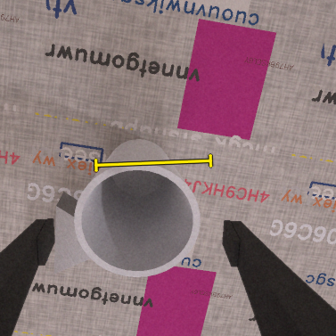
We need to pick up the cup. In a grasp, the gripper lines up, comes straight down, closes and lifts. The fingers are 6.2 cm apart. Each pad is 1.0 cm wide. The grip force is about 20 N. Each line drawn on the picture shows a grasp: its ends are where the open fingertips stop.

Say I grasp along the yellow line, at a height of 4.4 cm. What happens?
A finger hits the cup on the way in.
